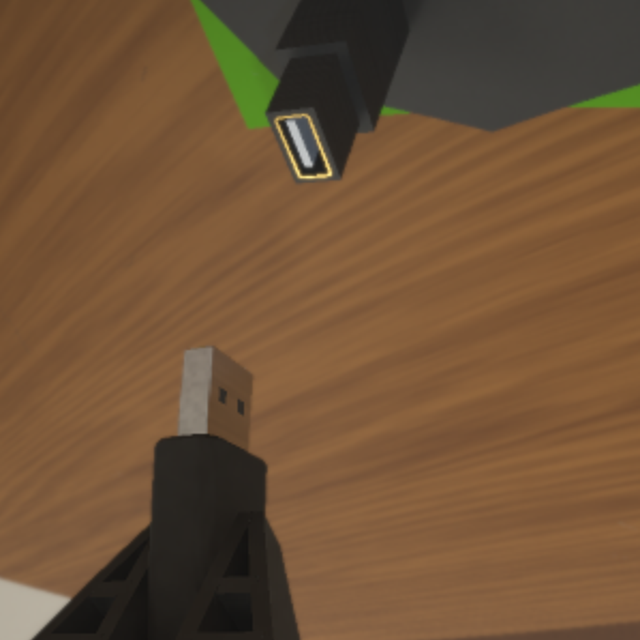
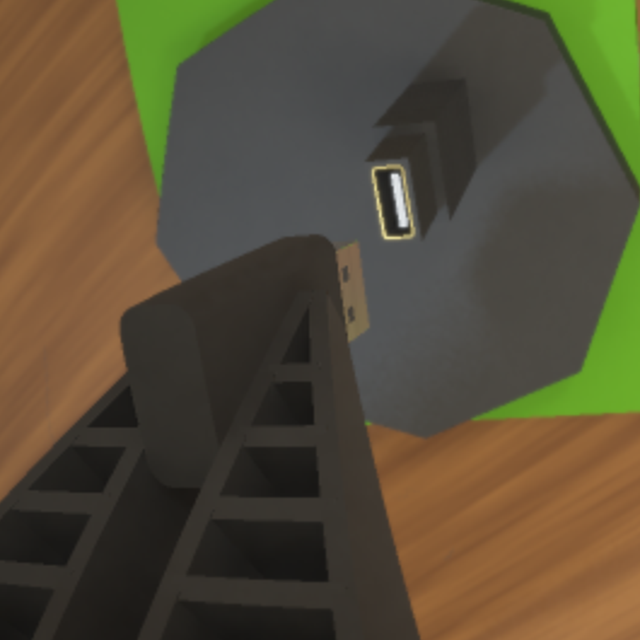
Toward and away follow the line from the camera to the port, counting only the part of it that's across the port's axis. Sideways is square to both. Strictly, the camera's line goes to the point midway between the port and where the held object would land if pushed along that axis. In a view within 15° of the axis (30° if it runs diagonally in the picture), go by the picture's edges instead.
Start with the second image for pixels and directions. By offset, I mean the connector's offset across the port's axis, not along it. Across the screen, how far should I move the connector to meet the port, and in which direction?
3.5 mm to the left

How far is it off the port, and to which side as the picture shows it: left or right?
3.5 mm to the right

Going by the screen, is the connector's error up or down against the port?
The error is up on the screen.

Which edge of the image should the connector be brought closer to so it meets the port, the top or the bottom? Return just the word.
bottom

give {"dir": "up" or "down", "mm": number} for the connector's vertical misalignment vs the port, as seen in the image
{"dir": "up", "mm": 2.8}

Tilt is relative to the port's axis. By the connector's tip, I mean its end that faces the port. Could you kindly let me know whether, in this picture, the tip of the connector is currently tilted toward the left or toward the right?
The tip is tilted toward the right.

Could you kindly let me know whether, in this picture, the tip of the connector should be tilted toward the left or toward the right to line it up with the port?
The tip should be tilted toward the left.

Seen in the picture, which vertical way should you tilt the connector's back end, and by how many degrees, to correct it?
Down, 14°

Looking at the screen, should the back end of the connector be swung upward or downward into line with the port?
downward
